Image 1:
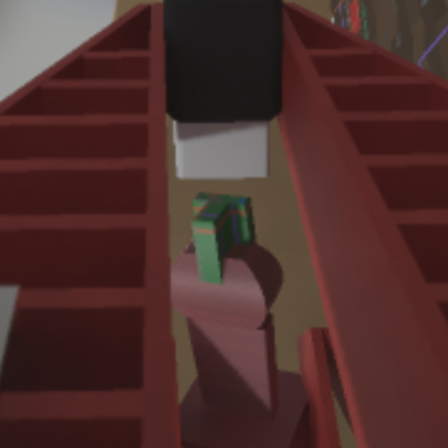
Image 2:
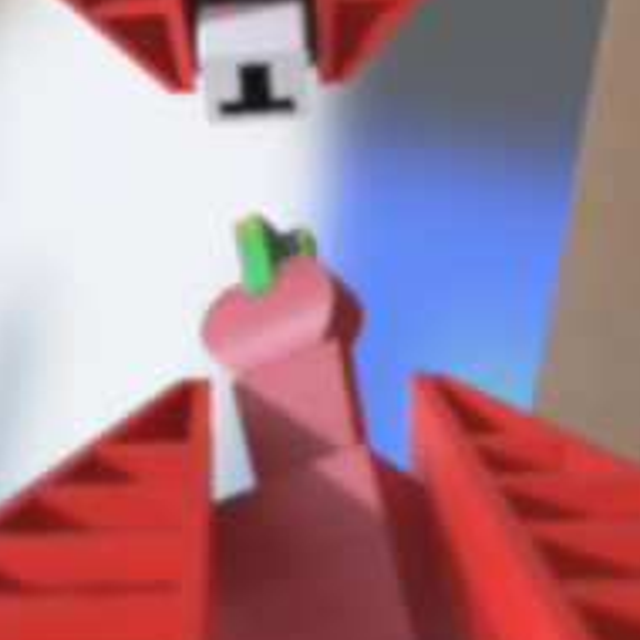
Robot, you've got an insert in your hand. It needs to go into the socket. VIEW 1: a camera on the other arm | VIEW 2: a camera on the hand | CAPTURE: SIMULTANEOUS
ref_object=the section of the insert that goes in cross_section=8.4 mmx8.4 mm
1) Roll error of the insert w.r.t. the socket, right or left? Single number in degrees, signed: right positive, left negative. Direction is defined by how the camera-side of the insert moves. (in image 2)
-26.9
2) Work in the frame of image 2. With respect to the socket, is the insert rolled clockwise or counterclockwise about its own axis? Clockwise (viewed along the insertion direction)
counterclockwise
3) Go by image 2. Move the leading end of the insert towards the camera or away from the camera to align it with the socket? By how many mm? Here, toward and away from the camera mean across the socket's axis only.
11 mm towards
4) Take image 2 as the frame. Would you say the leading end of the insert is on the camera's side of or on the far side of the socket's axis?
far side
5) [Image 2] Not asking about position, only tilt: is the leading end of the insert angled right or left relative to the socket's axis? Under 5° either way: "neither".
left
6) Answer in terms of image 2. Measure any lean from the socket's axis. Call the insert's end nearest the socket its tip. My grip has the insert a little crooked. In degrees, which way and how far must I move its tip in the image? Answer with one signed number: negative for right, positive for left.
-7.5°
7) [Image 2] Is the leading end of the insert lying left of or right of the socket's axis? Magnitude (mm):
0 mm
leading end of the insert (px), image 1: x=213, y=207
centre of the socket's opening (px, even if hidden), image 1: x=220, y=158
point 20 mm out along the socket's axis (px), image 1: x=220, y=301
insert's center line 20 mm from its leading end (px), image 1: x=231, y=334
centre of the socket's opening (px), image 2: x=255, y=89
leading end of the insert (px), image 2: x=263, y=233
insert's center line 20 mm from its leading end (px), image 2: x=296, y=393
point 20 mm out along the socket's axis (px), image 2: x=262, y=240
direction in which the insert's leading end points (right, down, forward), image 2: [-0.15, -0.80, 0.58]
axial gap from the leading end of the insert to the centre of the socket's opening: 12 mm
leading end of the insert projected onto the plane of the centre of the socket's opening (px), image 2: x=259, y=148
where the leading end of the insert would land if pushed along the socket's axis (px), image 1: x=213, y=128
